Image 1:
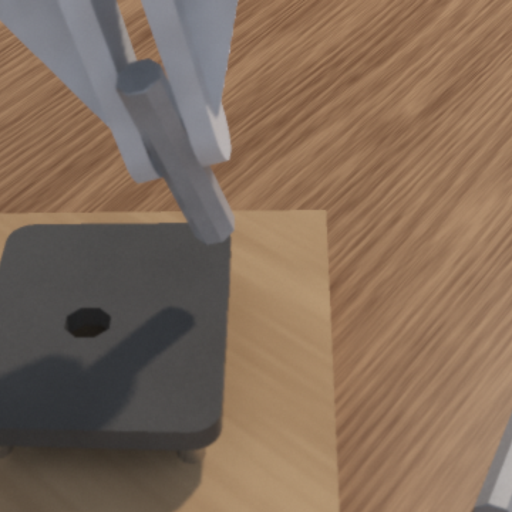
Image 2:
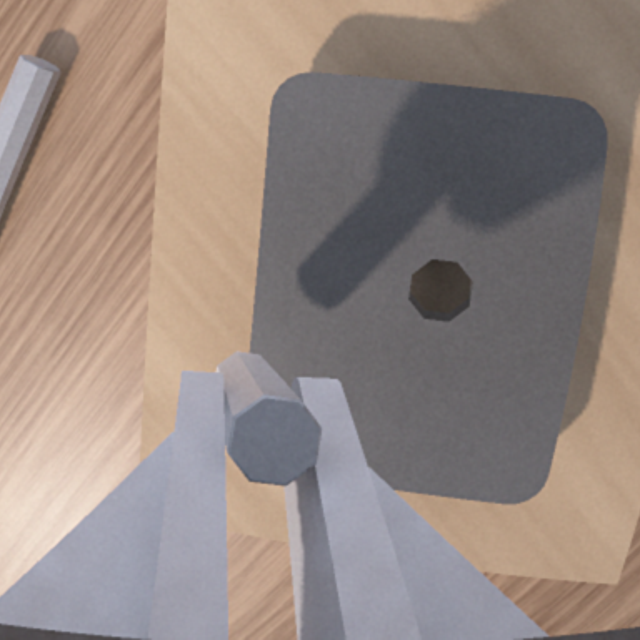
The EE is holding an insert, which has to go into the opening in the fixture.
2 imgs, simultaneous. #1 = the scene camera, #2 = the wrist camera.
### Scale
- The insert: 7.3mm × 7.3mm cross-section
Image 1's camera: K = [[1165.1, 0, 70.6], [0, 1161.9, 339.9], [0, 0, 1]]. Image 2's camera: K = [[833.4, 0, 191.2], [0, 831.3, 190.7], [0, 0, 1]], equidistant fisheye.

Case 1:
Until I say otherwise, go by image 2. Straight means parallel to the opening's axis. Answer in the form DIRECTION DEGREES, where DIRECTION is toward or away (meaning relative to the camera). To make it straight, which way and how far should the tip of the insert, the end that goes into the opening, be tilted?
toward 19
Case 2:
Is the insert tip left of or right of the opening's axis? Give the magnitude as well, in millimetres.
left, 20.0 mm
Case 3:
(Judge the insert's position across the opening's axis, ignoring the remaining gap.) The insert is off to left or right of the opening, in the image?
Left
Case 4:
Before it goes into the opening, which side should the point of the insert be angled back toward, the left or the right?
It should be angled back toward the right.
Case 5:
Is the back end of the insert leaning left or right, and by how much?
Right, 11°
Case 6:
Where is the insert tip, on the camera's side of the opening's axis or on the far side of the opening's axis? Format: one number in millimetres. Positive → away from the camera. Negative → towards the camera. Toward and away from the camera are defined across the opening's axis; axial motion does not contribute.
17.0
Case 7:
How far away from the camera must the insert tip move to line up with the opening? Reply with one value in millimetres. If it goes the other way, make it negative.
-17.0
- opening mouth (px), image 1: [87, 322]
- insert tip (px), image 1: [215, 228]
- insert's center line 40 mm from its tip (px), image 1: [138, 77]
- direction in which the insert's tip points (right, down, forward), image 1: [0.40, 0.52, 0.76]
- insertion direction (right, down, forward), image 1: [0.11, 0.74, 0.66]
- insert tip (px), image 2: [243, 380]
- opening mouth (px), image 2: [440, 290]
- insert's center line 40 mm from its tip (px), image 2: [274, 441]
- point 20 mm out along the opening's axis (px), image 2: [440, 335]
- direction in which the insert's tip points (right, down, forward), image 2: [0.00, 0.10, 0.99]
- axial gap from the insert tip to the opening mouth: 12.6 mm
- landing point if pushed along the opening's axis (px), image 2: [264, 350]
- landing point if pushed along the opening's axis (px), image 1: [217, 281]
